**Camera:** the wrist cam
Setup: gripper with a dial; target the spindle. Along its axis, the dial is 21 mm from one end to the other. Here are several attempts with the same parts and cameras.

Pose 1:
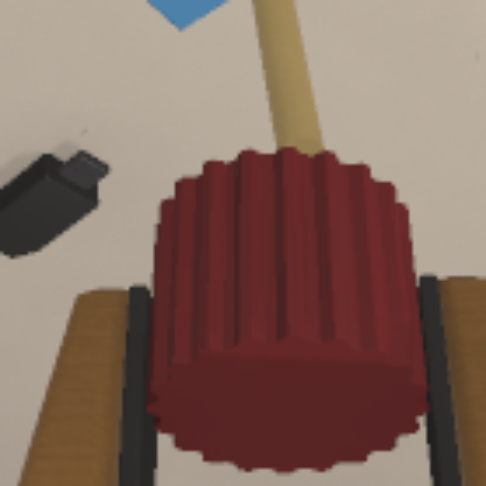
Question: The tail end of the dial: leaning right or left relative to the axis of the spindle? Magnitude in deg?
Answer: Left, 7°

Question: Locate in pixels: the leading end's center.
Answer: (283, 230)

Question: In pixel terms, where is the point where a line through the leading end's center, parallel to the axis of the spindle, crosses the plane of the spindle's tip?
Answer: (268, 146)

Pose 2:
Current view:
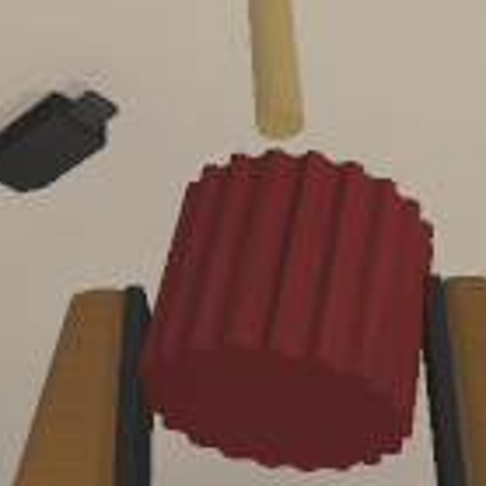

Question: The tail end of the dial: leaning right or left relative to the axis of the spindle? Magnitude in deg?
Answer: Left, 14°

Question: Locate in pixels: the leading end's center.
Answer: (307, 228)

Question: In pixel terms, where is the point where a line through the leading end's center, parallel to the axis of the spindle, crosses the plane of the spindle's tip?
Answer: (296, 126)

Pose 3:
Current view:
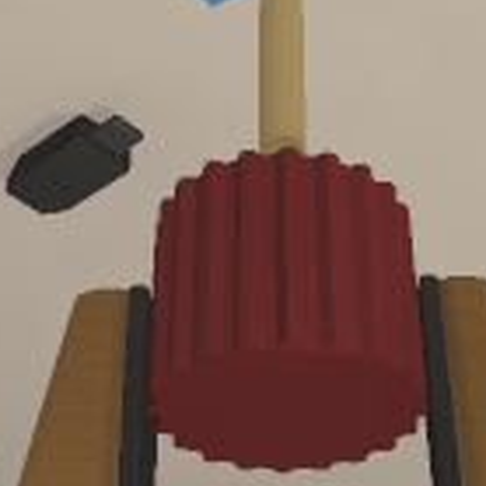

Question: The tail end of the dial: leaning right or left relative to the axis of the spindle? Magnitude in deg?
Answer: 0°

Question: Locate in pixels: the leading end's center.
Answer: (283, 229)

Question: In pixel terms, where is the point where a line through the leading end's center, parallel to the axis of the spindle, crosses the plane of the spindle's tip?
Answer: (282, 151)

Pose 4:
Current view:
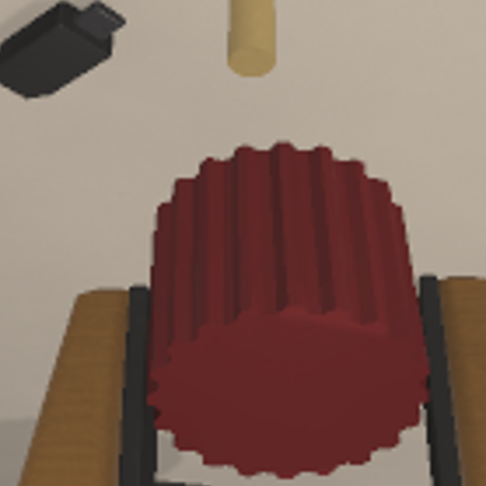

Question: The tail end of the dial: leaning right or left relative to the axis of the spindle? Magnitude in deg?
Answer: Right, 1°

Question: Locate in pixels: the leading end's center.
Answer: (279, 236)

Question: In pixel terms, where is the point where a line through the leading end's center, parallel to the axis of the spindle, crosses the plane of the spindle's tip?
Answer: (276, 90)

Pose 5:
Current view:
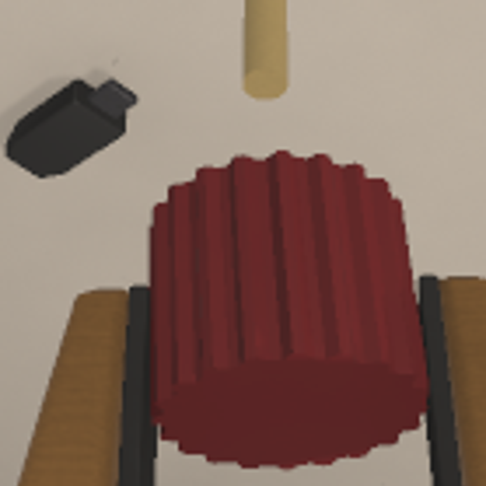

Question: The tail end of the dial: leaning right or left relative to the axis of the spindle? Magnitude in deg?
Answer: Right, 3°

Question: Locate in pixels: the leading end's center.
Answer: (276, 227)

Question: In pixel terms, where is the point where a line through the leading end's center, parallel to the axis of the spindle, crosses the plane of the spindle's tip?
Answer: (275, 77)

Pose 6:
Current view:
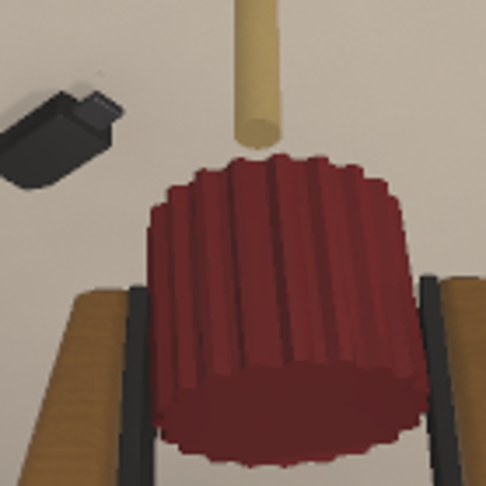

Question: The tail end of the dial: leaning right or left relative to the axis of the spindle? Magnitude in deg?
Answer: Right, 3°

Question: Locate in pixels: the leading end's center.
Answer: (274, 226)

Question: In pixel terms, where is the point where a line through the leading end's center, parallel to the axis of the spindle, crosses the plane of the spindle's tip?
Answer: (271, 128)

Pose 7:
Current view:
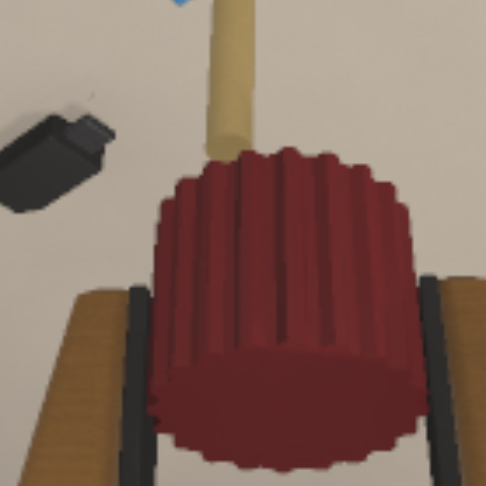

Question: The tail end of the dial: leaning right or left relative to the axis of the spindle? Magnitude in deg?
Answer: 0°

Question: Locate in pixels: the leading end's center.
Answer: (283, 229)

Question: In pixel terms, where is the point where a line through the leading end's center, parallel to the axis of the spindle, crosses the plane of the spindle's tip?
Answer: (282, 149)

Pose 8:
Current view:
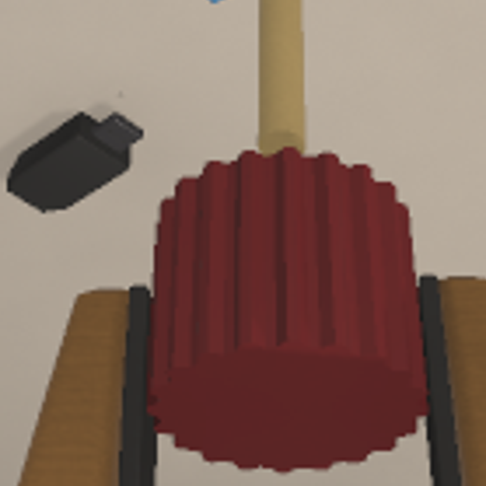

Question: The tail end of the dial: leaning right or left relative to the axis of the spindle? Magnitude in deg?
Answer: 0°

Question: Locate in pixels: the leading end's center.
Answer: (283, 229)

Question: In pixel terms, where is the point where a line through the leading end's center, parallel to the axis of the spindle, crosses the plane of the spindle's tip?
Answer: (282, 146)
